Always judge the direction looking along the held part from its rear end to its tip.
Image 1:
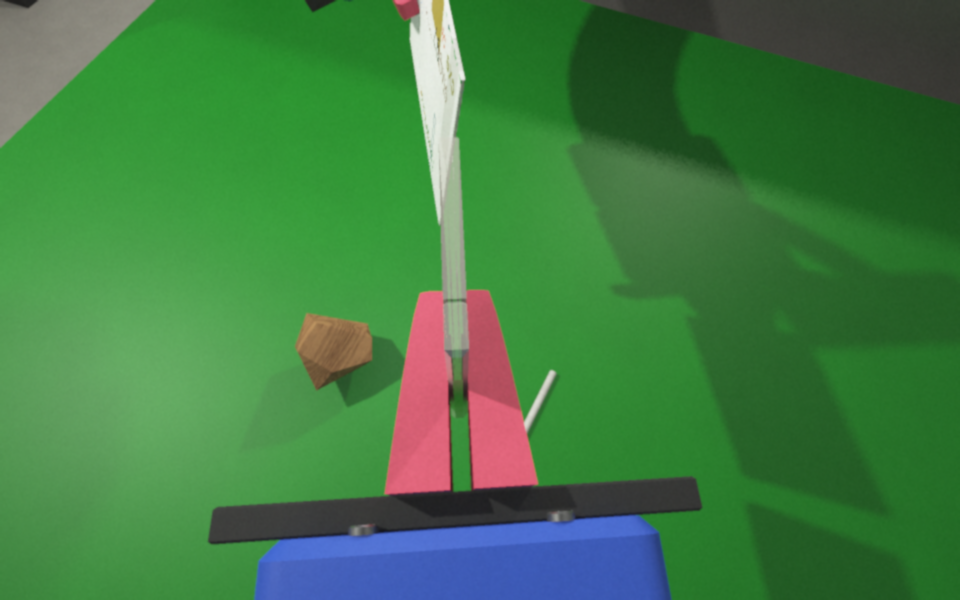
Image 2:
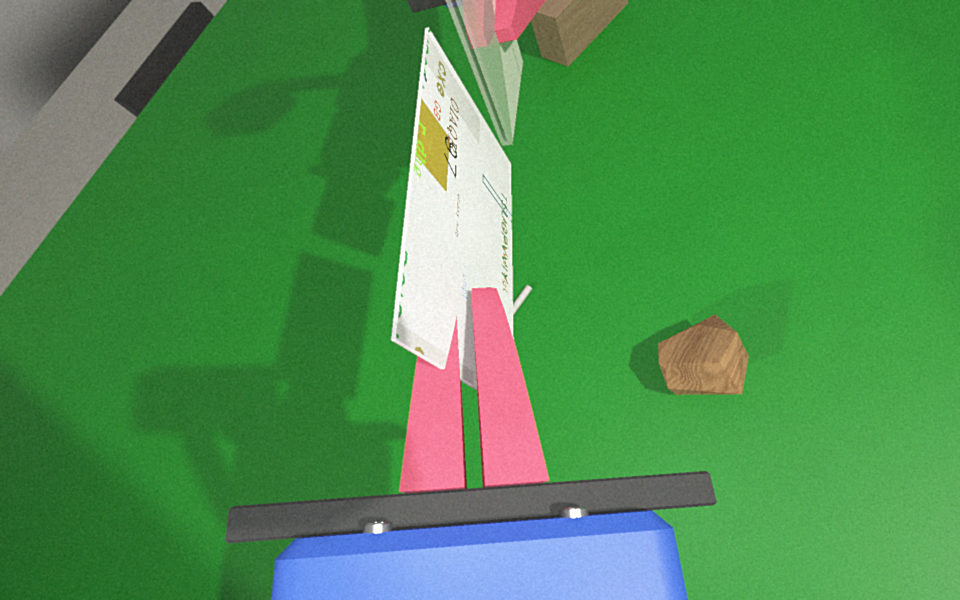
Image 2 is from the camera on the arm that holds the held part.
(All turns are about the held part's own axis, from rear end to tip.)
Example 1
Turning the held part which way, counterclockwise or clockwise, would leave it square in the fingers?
clockwise

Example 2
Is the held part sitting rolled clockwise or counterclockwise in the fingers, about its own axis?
counterclockwise
